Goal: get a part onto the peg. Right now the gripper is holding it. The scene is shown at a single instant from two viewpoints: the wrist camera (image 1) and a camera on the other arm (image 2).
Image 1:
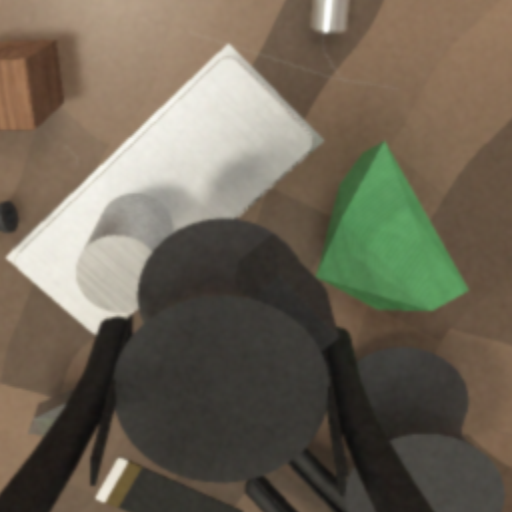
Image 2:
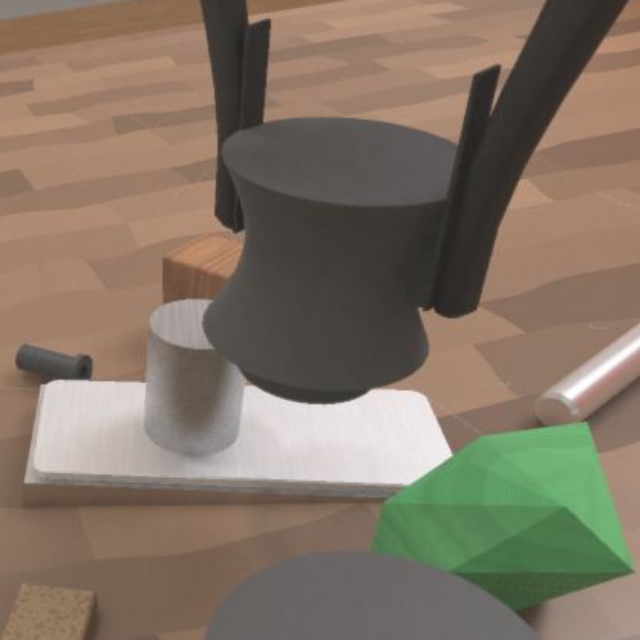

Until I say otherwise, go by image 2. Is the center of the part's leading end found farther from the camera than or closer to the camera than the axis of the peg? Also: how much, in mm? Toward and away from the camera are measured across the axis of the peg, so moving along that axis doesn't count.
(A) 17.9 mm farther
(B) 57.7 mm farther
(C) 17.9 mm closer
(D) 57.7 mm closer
C

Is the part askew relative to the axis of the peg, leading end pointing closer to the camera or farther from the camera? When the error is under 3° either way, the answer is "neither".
neither

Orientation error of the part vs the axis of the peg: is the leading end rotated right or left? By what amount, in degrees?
1° left
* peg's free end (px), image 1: [118, 274]
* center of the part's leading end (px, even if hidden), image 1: [223, 279]
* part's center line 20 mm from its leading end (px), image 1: [222, 320]
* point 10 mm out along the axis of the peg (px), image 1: [111, 293]
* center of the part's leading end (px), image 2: [305, 365]
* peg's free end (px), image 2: [200, 323]
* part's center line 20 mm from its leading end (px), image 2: [322, 283]
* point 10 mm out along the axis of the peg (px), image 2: [204, 285]
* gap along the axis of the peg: 2.0 mm
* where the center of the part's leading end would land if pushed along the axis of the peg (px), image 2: [304, 373]
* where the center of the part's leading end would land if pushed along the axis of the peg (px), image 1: [223, 276]
